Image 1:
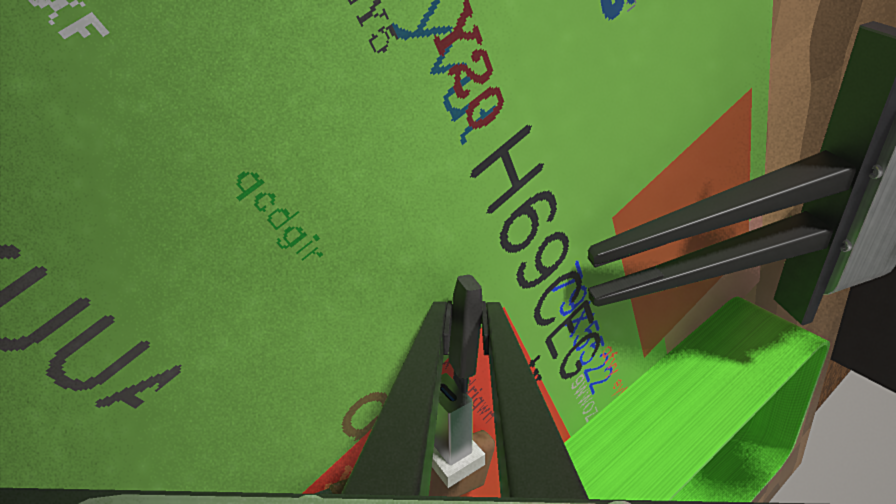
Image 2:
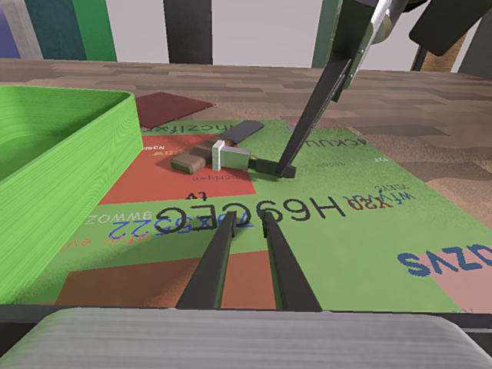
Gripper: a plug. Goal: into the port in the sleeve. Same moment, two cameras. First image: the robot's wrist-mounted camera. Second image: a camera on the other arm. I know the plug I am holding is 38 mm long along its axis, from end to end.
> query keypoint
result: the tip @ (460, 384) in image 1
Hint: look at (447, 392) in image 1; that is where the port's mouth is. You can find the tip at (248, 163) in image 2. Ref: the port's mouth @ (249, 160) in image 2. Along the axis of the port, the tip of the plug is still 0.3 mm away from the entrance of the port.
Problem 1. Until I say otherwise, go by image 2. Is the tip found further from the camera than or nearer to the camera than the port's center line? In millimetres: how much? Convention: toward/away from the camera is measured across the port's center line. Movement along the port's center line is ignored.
nearer, 4.4 mm
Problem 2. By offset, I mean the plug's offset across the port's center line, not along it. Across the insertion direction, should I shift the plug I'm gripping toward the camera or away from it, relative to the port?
I should shift it away from the camera.
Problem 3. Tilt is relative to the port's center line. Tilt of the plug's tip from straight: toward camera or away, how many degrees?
Away, 4.5°
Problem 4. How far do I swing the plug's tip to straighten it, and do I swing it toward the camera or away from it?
4.5°, toward the camera
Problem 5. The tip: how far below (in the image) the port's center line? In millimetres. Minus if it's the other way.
2.4
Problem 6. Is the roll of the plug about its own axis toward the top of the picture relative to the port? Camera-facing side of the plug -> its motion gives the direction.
yes
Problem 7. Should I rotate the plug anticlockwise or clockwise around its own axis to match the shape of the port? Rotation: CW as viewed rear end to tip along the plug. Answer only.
anticlockwise
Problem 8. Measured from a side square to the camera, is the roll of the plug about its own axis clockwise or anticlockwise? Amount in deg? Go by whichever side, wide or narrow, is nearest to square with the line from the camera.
Unclear from this view: somewhere between 12.0 degrees clockwise and 33.0 degrees anticlockwise. I'd look again from closer, or from another side.
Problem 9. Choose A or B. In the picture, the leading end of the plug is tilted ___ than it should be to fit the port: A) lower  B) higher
B
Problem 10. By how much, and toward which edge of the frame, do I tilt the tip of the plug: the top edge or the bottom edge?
2.3° toward the bottom edge
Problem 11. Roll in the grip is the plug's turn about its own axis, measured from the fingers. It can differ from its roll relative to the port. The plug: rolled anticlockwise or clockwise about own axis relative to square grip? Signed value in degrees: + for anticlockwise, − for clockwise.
24.2
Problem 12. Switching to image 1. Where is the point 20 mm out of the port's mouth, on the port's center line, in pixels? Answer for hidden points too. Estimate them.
(446, 342)
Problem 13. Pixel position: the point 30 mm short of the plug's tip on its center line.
(467, 305)
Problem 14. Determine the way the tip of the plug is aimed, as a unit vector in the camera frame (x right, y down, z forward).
[-0.06, 0.88, 0.46]
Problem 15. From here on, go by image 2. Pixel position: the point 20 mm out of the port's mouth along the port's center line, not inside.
(273, 164)
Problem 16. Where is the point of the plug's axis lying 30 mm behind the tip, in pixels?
(285, 170)
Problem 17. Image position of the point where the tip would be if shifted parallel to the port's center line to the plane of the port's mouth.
(248, 163)
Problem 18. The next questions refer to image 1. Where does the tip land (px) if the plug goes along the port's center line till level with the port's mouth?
(460, 385)
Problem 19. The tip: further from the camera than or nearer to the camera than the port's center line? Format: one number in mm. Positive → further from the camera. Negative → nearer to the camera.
2.8
